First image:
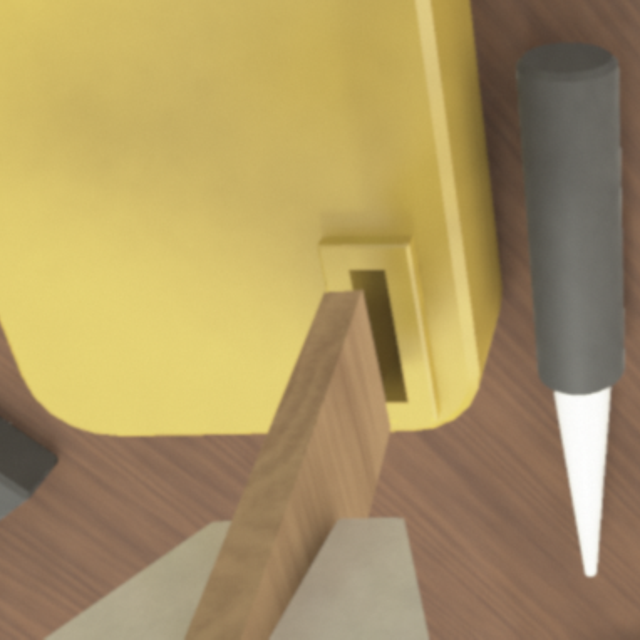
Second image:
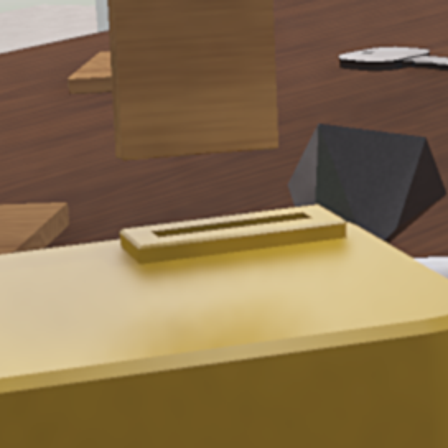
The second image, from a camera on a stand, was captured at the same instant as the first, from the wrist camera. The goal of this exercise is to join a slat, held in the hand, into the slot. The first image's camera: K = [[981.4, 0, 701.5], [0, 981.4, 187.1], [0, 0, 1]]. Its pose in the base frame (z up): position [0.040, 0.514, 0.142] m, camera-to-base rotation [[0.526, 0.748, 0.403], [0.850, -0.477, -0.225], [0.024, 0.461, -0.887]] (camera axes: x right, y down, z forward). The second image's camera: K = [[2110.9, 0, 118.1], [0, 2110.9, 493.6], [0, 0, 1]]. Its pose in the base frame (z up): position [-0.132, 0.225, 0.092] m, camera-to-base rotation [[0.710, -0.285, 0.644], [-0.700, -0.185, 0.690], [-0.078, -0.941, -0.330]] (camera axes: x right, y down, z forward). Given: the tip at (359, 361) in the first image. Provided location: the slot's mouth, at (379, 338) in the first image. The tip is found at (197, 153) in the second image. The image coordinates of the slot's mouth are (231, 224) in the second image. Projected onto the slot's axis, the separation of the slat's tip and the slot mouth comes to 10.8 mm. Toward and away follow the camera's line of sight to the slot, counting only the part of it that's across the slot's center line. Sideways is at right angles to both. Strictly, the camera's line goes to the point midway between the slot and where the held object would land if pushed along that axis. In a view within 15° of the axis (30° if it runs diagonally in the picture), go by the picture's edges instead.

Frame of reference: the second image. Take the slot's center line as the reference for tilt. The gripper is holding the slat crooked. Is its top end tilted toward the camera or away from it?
away
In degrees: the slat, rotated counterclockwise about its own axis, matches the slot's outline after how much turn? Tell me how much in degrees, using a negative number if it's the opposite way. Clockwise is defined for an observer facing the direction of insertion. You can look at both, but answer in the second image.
0.0
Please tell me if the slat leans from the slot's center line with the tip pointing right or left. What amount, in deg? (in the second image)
1.1 degrees left
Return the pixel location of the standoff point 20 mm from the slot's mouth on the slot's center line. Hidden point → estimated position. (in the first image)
(336, 435)
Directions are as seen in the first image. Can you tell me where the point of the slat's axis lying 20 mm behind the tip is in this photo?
(323, 476)
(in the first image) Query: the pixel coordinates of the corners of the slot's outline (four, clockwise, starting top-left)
(348, 270), (384, 269), (408, 402), (374, 403)
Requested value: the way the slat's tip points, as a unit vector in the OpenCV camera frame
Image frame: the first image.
[-0.10, -0.49, 0.86]
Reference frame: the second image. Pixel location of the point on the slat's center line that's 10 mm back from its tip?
(193, 82)
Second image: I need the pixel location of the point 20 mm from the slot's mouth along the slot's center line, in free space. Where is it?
(223, 86)
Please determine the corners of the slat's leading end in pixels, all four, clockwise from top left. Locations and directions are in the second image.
(115, 157), (269, 145), (278, 148), (122, 160)
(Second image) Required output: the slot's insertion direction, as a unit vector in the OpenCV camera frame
[0.08, 0.94, 0.33]
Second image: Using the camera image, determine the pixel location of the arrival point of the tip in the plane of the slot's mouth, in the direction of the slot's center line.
(202, 227)
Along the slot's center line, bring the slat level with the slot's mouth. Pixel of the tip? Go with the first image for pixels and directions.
(381, 314)
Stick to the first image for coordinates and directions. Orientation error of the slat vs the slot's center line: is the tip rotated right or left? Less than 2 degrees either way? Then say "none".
Left
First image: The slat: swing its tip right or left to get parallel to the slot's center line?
Right
